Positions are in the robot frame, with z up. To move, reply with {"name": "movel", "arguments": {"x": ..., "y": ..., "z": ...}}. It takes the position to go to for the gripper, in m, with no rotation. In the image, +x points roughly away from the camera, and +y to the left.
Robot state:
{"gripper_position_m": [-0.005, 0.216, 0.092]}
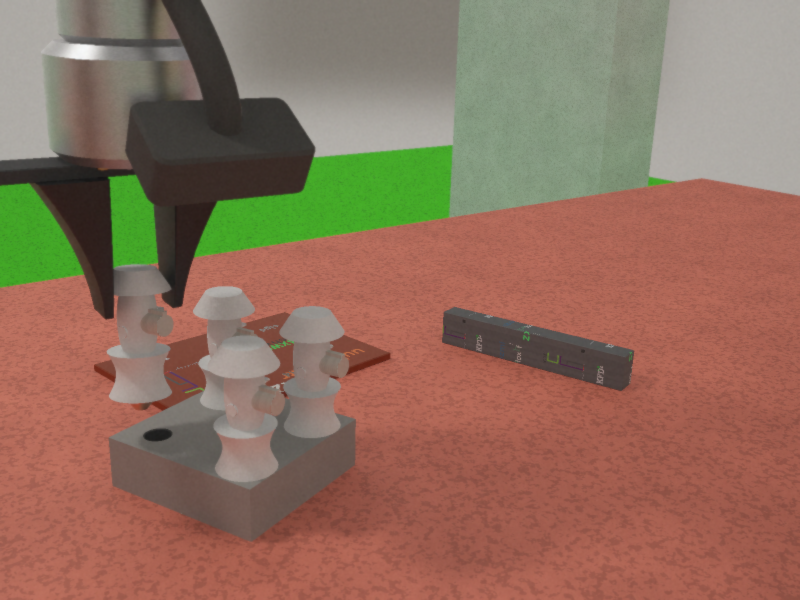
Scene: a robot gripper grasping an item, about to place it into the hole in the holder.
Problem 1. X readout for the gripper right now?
-0.005 m

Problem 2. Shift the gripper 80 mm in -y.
{"name": "movel", "arguments": {"x": -0.005, "y": 0.136, "z": 0.092}}

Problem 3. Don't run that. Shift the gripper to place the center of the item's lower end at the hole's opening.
{"name": "movel", "arguments": {"x": 0.001, "y": 0.210, "z": 0.075}}
